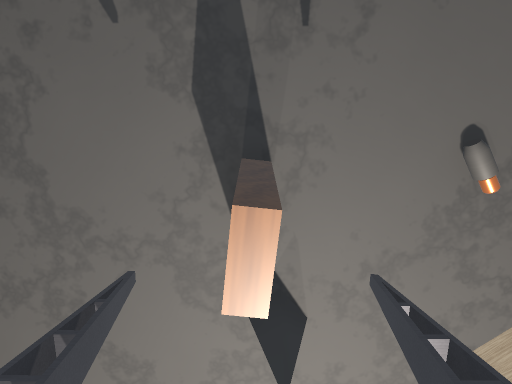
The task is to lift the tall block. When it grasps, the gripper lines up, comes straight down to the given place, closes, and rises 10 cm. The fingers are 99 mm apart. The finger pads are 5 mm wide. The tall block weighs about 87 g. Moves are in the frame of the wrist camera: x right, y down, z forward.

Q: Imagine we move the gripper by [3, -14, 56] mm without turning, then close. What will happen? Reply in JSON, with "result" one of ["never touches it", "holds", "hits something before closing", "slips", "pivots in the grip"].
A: {"result": "holds"}

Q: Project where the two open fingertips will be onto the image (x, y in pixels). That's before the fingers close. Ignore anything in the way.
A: [171, 230] and [345, 232]

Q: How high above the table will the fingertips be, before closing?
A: 76 mm

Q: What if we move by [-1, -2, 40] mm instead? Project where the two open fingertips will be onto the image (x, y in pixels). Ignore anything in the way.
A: [157, 255] and [346, 258]

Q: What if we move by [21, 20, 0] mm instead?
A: [184, 323] and [418, 326]

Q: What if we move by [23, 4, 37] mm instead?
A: [202, 268] and [394, 271]

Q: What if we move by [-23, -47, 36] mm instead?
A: [111, 169] and [304, 171]
